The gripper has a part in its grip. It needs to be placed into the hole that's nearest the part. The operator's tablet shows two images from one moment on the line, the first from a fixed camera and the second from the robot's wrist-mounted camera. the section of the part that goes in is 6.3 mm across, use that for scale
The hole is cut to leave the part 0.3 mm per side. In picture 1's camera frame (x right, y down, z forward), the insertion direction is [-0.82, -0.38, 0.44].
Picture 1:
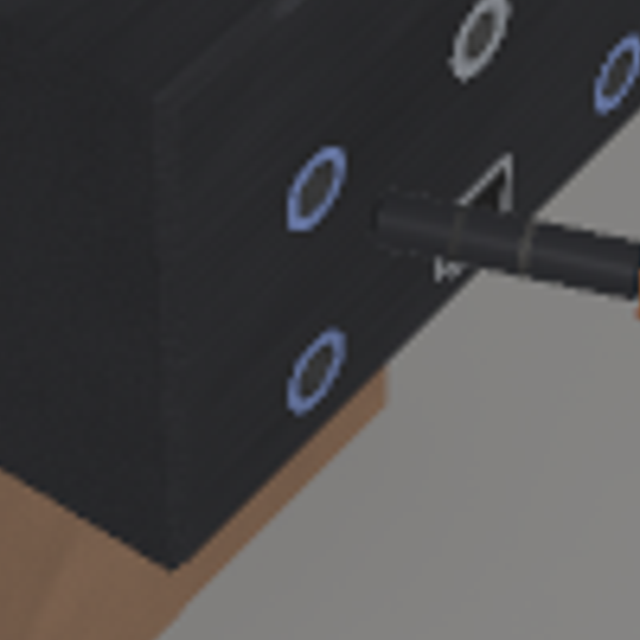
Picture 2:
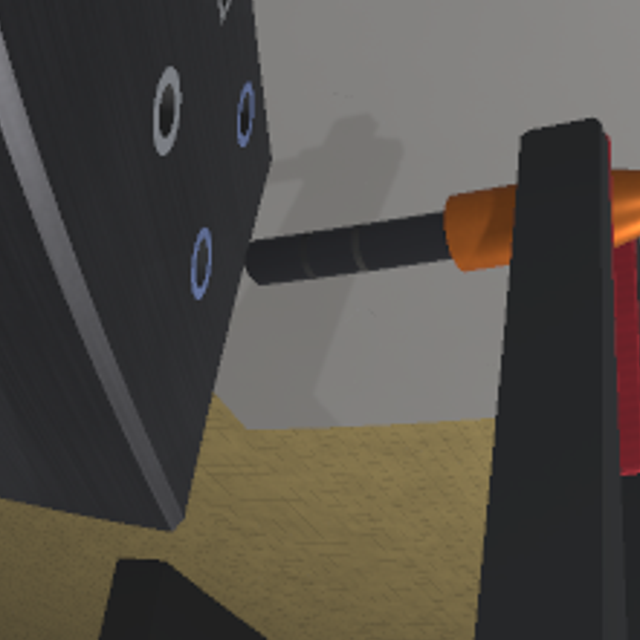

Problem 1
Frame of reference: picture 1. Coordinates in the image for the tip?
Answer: (374,216)
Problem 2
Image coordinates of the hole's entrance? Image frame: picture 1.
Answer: (315,189)
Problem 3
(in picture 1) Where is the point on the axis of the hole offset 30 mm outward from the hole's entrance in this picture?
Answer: (544,313)
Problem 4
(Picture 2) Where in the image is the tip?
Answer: (252,263)
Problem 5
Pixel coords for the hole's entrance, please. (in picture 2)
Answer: (201,263)
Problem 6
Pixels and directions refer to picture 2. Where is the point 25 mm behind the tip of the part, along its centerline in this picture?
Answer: (422,239)
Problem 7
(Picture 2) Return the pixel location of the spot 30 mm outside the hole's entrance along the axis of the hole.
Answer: (418,287)
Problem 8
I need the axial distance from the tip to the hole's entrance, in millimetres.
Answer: 7.2
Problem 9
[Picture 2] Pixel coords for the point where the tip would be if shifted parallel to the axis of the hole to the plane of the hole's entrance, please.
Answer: (201,257)
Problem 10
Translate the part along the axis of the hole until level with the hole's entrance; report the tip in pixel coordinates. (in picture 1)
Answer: (320,187)
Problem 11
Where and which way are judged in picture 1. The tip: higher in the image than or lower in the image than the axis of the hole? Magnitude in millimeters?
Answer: 0.4 mm higher
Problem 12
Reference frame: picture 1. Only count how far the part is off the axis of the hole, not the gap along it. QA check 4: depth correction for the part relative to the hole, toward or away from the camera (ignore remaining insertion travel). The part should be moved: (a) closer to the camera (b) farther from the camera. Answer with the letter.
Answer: a
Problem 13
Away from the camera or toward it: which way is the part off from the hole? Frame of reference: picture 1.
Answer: away
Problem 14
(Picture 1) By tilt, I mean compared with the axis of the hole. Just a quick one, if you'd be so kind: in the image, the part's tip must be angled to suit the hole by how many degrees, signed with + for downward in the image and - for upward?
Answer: -16.3°
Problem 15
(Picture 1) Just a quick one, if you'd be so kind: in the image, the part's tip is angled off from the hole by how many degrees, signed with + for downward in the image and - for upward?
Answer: +16.3°
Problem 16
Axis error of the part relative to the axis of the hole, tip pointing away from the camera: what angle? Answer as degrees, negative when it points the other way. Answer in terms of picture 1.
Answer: -14.2
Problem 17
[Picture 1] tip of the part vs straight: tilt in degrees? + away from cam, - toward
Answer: -14.2°
